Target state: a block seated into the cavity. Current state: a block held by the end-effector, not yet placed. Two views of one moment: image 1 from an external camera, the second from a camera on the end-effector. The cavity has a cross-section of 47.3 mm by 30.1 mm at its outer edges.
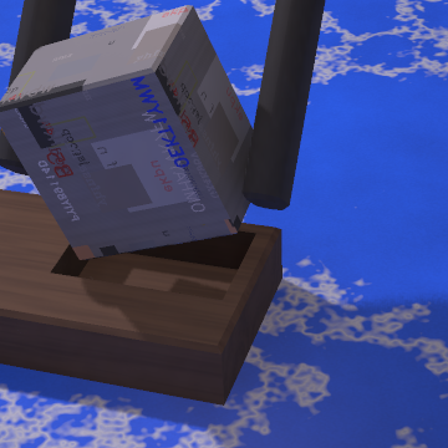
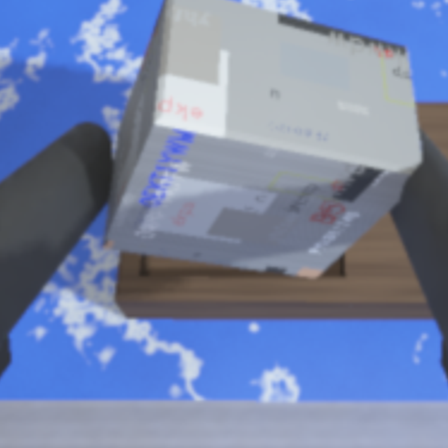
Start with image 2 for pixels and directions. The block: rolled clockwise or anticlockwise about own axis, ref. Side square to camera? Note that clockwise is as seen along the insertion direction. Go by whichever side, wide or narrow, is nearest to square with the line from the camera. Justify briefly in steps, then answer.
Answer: Across its bottom, its midline runs from [114, 187] to [308, 219]
Square to the camera, that would run from [130, 150] to [299, 257]
So it's rolled about 26° anticlockwise
Final answer: anticlockwise
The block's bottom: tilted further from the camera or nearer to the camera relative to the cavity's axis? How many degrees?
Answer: nearer, 1°
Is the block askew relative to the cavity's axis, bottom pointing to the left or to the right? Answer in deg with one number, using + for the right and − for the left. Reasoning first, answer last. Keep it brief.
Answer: Bottom at [215, 204]
30 mm back along its center line: [261, 134]
If it were straight, that would be at [203, 140]
The difference has a component of 58.2 px to the right
At about 5.34 px/mm, that's 58.2 / 5.34 = 10.9 mm
Its top leans asin(10.9 / 30) = 21° that way, so its bottom points to the left
Final answer: -21
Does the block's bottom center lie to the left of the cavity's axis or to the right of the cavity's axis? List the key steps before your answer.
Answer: Bottom at [215, 204], cavity at [244, 216]
Gap along the axis ≈ 12.0 mm
Pushed straight in, it lands at [219, 224]
Its miss has a component of 26.1 px to the left
Scale that way ≈ 4.23 px/mm
Offset = 26.1 / 4.23 = 6.2 mm
Final answer: left
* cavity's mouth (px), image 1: [153, 252]
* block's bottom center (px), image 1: [174, 213]
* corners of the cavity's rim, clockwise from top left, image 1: [92, 210], [256, 233], [222, 300], [50, 272]
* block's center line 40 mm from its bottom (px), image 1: [106, 87]
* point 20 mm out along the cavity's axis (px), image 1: [148, 189]
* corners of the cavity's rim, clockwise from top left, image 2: [151, 159], [341, 161], [345, 277], [138, 276]
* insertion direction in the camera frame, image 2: [-0.02, 0.47, 0.88]
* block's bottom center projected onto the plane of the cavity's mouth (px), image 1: [177, 251]
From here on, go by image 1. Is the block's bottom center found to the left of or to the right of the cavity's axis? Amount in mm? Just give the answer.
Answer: right, 6.3 mm
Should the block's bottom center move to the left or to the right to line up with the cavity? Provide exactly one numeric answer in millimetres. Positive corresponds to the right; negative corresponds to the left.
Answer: -6.3
